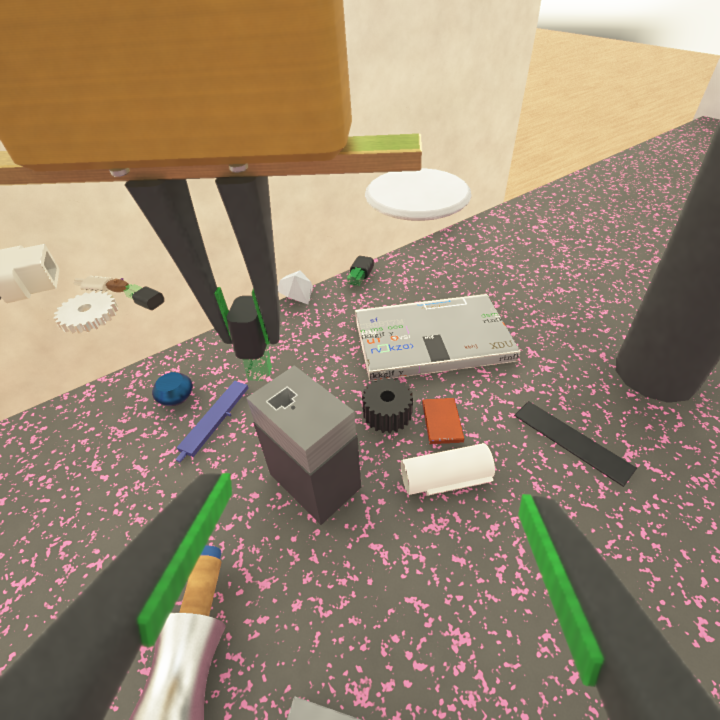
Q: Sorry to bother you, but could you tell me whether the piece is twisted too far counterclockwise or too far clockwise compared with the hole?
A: Counterclockwise
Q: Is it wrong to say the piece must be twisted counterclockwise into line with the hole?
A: Yes
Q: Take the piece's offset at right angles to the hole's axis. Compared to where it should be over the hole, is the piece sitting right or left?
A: left
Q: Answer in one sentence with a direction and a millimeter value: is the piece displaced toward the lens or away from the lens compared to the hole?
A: It is displaced 5 mm toward the lens.
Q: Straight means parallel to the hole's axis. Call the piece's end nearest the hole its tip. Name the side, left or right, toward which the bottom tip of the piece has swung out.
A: left
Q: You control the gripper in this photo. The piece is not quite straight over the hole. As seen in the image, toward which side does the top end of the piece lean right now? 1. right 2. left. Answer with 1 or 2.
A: 1
